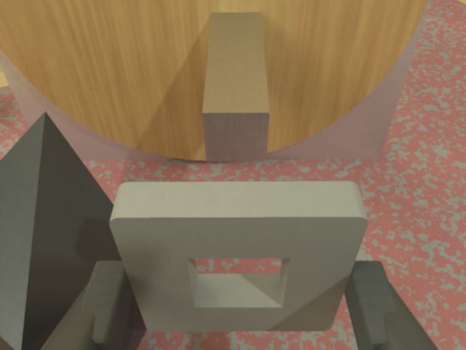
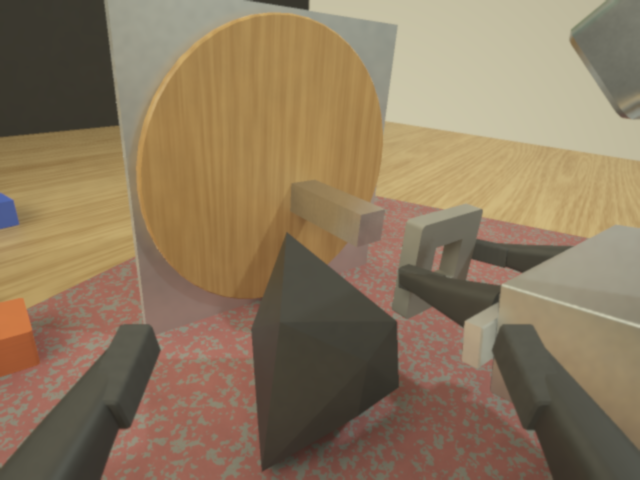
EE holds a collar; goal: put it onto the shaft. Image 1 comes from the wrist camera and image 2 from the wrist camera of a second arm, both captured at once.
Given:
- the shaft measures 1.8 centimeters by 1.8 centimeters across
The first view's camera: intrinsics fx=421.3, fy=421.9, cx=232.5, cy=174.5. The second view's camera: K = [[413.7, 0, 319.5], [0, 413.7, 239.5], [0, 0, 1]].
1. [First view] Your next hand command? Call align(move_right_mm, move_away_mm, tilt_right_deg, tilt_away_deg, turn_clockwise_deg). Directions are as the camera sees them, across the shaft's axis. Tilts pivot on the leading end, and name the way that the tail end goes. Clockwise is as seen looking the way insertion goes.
align(-0.5, -0.1, 0, 0, 0)
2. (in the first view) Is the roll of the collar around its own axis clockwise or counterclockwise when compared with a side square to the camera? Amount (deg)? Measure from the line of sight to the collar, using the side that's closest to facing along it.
0°
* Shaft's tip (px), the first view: x=236, y=138
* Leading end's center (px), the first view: x=238, y=250
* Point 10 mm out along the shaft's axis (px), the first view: x=236, y=162
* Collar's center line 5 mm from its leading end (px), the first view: x=238, y=269
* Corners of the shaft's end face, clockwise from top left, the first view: x=202, y=112, x=269, y=112, x=266, y=161, x=206, y=161
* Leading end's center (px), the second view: x=429, y=255
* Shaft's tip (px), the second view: x=371, y=228
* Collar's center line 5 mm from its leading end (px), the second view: x=438, y=260
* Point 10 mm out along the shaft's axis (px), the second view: x=385, y=234
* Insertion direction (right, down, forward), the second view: [-0.63, -0.36, 0.69]
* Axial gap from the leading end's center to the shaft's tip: 38 mm
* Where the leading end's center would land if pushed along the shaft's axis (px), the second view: x=371, y=228
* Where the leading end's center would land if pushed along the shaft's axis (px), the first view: x=238, y=138
